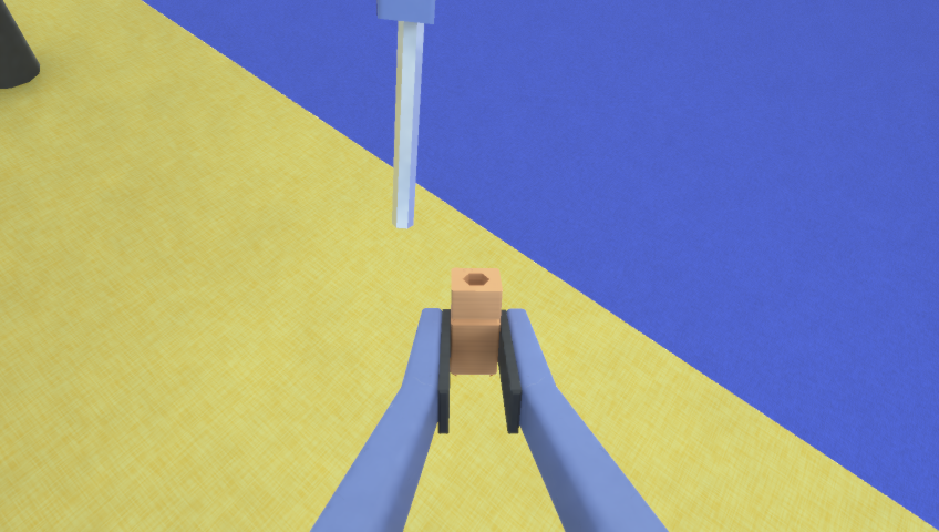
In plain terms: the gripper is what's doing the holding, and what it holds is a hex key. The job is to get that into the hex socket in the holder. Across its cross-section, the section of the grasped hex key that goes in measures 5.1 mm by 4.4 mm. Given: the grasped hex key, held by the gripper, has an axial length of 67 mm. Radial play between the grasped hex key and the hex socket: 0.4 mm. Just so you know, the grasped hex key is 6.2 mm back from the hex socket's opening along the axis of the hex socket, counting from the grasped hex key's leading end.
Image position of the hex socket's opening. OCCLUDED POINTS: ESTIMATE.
x=476, y=279
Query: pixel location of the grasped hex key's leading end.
x=402, y=225
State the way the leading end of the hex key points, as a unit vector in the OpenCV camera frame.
[-0.10, 0.88, 0.46]
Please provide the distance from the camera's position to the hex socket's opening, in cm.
10.5 cm
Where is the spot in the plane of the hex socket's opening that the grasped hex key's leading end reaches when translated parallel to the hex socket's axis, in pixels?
x=403, y=248
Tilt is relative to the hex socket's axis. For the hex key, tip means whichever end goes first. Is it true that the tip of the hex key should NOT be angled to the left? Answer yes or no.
yes
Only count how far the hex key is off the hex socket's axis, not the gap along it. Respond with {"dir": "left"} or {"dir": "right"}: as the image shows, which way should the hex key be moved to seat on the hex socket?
{"dir": "right"}
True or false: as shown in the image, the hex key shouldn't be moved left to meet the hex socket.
True
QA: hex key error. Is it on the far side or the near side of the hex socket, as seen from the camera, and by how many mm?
Far side, 15 mm
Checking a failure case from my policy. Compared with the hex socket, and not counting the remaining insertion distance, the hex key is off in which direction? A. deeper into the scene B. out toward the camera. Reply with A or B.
A
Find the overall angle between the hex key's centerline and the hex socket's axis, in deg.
4
